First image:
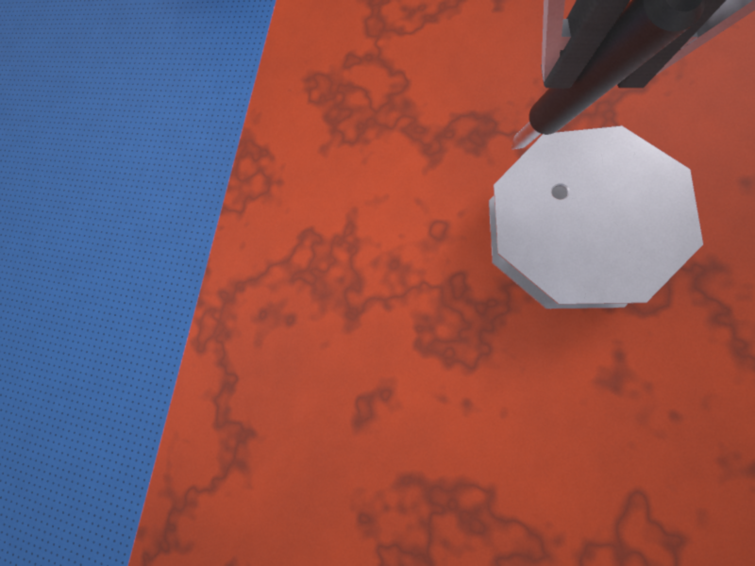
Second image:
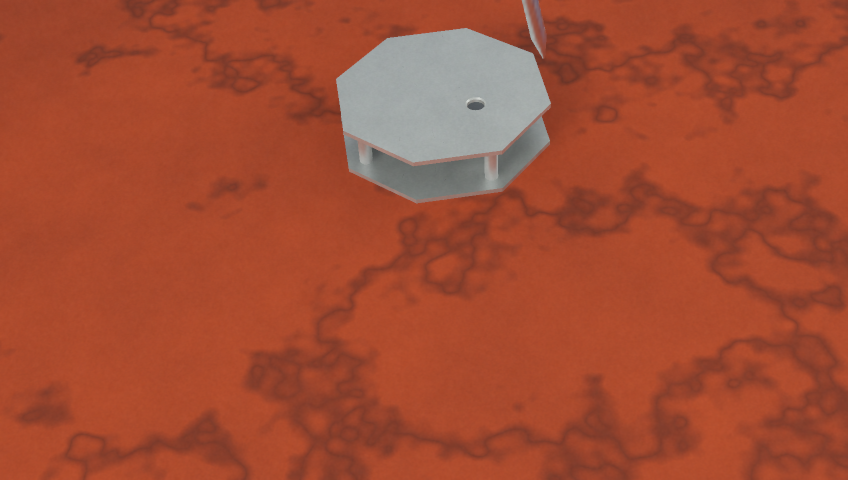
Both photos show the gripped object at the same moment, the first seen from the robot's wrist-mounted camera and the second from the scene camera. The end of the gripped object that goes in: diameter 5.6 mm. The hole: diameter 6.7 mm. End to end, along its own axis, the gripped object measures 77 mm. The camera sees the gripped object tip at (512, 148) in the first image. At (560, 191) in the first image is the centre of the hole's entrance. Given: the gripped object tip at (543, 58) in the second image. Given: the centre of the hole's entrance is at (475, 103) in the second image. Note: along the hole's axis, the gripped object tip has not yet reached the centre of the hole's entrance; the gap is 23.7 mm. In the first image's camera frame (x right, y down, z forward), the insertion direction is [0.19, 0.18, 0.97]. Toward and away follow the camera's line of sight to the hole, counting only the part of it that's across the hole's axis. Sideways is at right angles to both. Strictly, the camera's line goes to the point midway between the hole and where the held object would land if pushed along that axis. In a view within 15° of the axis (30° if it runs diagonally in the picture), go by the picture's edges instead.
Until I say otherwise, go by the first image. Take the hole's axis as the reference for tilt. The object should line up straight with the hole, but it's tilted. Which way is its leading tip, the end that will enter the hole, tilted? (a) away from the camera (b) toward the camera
a
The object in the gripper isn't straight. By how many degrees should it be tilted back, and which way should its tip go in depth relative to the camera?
5°, tip toward the camera
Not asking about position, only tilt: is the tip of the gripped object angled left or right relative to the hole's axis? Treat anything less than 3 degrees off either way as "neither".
Left
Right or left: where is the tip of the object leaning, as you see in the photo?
left
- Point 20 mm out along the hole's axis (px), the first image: (576, 169)
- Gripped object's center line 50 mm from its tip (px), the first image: (590, 76)
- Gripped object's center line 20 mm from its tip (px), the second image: (531, 7)
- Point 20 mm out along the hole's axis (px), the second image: (474, 59)
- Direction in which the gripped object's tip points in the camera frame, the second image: [0.26, 0.80, 0.55]
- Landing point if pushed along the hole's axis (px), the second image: (542, 110)
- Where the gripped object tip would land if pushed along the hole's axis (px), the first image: (502, 176)
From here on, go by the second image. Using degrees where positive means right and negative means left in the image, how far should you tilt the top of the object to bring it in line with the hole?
13°
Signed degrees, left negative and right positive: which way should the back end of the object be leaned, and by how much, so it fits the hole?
+13°
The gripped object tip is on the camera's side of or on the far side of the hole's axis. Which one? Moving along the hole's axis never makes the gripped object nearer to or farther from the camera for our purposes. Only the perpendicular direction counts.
Camera's side
